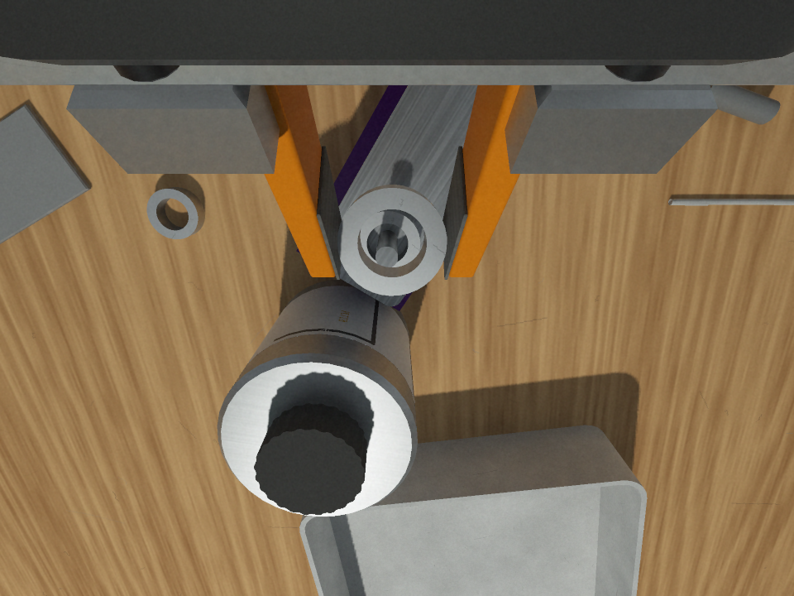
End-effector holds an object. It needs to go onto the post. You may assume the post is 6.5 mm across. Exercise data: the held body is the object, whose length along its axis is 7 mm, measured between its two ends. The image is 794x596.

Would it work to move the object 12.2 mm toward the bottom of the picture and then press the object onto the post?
Yes. It's already straight, so go ahead.
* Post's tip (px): [386, 257]
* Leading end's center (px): [392, 236]
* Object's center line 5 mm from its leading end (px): [392, 241]
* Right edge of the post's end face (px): [397, 257]
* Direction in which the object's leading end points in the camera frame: [0.00, -0.35, 0.94]
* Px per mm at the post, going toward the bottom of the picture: 3.4
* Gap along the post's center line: 28.4 mm
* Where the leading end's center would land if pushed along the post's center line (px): [392, 214]
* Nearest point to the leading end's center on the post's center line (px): [384, 290]
